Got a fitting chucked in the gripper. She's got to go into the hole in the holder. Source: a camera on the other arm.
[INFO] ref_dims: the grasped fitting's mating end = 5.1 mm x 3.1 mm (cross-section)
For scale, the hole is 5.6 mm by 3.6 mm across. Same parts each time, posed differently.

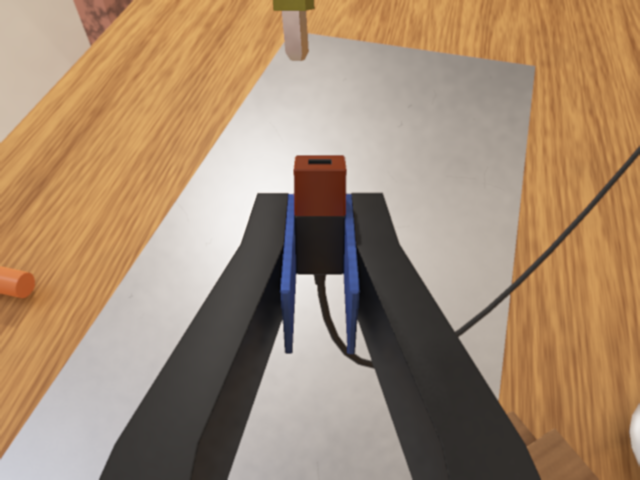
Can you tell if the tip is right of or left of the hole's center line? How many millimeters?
left, 5.4 mm
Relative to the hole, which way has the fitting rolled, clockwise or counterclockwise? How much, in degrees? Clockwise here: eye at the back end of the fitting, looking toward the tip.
clockwise, 34 degrees
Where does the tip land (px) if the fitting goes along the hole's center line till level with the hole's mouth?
[299, 149]
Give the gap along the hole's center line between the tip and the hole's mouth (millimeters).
23.5 mm

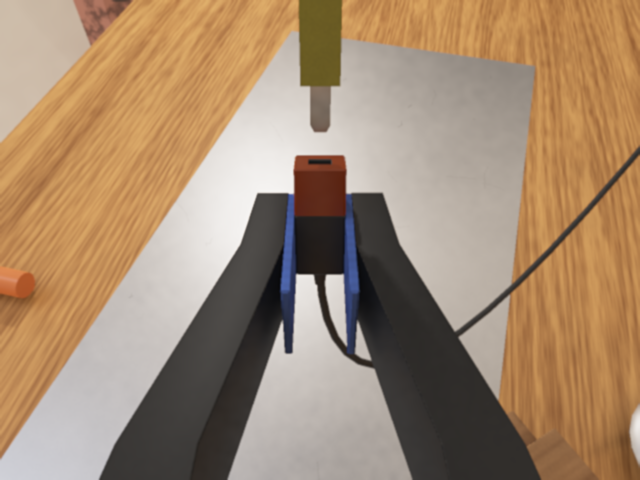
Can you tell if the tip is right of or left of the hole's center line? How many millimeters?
right, 0.1 mm
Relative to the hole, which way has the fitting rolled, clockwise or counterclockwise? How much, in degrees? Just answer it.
0 degrees
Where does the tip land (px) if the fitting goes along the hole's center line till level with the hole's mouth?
[320, 158]
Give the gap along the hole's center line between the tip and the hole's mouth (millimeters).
7.3 mm

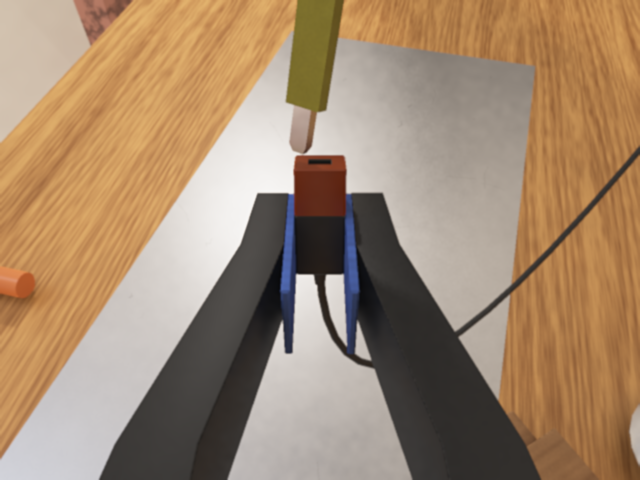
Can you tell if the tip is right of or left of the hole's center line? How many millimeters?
left, 5.2 mm
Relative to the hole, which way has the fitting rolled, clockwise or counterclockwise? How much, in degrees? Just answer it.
clockwise, 33 degrees
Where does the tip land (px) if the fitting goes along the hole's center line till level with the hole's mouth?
[299, 161]
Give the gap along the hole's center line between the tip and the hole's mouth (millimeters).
2.5 mm

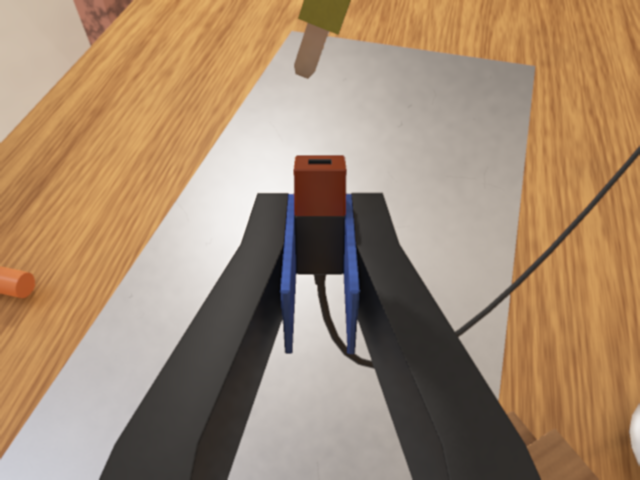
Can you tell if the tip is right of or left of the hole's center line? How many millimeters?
left, 4.2 mm
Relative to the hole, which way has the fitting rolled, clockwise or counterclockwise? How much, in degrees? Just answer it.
clockwise, 6 degrees
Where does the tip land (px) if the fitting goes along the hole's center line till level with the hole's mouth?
[303, 162]
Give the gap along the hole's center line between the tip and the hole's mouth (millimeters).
21.6 mm

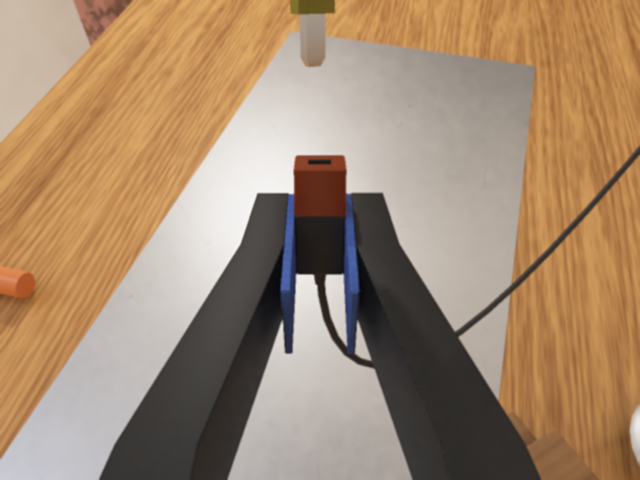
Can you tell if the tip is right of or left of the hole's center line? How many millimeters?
left, 1.7 mm
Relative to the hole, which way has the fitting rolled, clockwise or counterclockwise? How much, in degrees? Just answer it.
counterclockwise, 32 degrees
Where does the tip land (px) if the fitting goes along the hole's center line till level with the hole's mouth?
[313, 158]
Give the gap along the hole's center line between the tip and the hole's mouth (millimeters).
23.2 mm

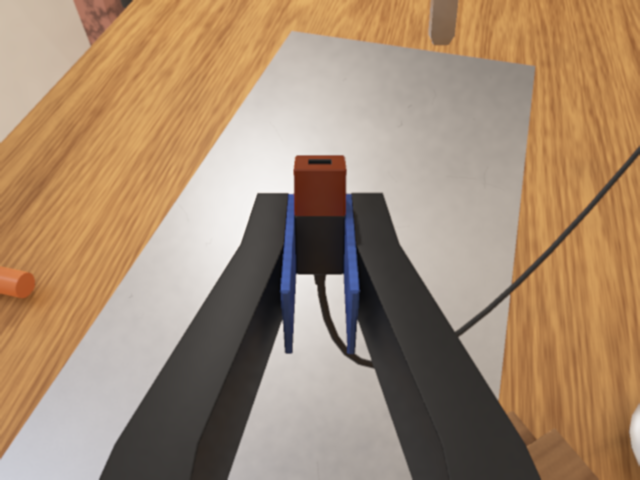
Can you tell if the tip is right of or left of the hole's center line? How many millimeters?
right, 26.9 mm
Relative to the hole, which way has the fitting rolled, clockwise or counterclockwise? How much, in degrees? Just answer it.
0 degrees
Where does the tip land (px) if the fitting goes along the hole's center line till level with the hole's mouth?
[427, 173]
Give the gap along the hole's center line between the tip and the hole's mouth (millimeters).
29.7 mm

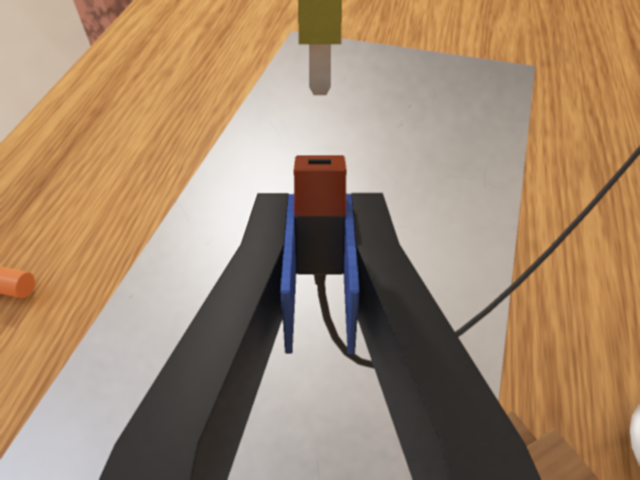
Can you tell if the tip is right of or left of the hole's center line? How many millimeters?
0.0 mm
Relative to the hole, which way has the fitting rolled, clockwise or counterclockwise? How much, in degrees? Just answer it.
0 degrees
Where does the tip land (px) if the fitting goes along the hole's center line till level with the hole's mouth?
[320, 161]
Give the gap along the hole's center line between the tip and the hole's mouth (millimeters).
17.1 mm

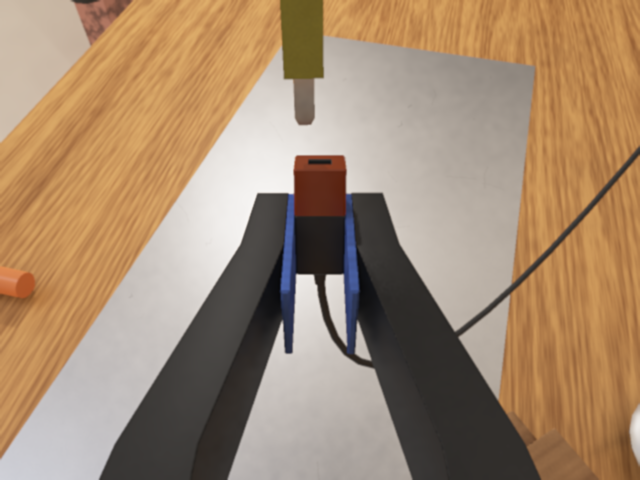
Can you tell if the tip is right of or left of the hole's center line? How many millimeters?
left, 3.8 mm
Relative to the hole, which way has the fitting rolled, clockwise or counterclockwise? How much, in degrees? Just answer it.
counterclockwise, 4 degrees
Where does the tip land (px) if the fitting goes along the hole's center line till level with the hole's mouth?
[305, 156]
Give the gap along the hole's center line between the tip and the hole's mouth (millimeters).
8.7 mm
